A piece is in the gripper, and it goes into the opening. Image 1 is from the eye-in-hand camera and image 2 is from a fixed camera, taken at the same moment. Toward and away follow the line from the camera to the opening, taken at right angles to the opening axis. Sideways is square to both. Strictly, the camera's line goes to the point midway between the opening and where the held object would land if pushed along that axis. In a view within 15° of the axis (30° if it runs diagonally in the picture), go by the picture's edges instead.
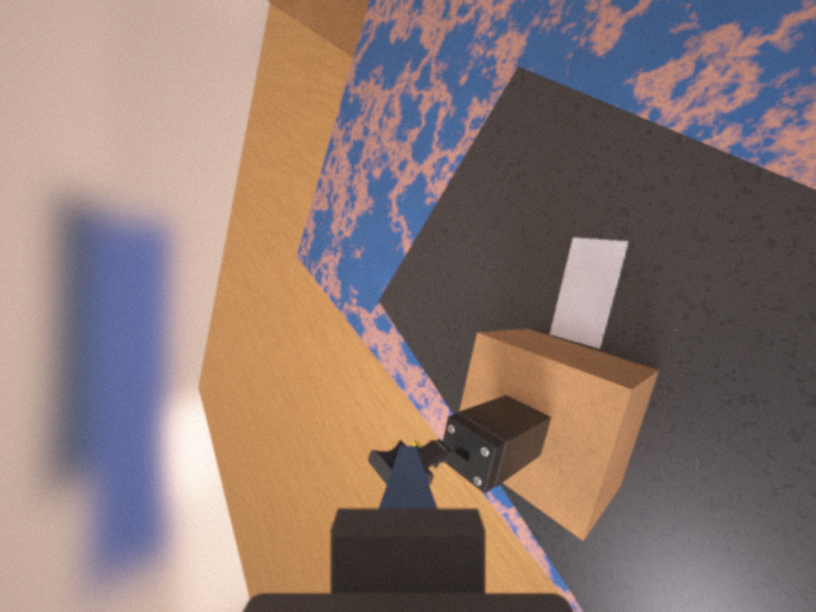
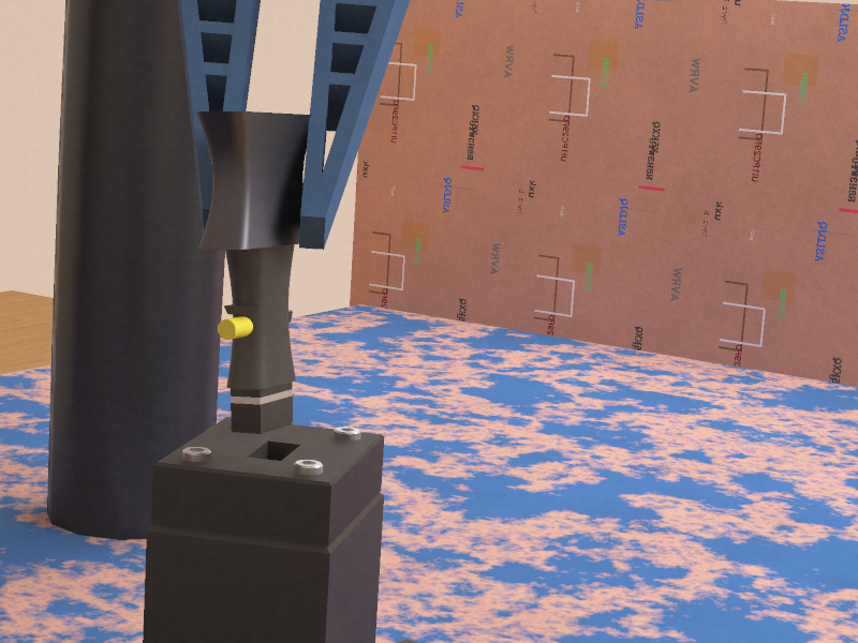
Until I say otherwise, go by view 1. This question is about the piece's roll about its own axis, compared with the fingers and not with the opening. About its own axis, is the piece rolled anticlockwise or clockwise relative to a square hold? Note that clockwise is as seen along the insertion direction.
Clockwise
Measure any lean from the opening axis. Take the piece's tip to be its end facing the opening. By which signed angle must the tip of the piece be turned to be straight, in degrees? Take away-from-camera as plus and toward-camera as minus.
-6.0°
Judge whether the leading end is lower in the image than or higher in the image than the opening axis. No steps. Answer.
Higher
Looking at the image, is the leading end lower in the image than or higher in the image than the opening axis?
Higher
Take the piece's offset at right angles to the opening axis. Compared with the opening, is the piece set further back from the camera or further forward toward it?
Further back
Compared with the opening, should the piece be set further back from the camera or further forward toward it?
Further forward
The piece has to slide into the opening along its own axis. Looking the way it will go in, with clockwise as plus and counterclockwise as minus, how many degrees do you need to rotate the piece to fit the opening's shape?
-10.6°
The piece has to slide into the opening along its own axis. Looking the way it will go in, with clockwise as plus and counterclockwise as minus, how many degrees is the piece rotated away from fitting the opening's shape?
+10.6°
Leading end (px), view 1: (445, 447)
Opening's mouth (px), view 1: (461, 452)
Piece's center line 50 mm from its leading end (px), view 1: (388, 473)
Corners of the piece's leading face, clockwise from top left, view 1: (440, 438), (453, 450), (449, 457), (437, 445)
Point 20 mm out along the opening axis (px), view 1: (440, 463)
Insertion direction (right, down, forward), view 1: [0.72, 0.02, 0.69]
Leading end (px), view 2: (262, 428)
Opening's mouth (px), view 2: (274, 450)
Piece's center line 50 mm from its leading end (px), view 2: (258, 122)
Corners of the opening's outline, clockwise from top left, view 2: (246, 456), (267, 441), (301, 444), (280, 460)
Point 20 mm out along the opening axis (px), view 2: (279, 335)
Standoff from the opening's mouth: 5.9 mm
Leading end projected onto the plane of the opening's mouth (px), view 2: (260, 462)
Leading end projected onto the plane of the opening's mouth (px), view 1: (451, 445)
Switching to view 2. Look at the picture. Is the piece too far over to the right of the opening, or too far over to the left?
left
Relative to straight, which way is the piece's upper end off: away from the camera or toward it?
Its upper end is off away from the camera.
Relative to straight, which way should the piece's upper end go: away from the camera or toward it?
Its upper end should go toward the camera.
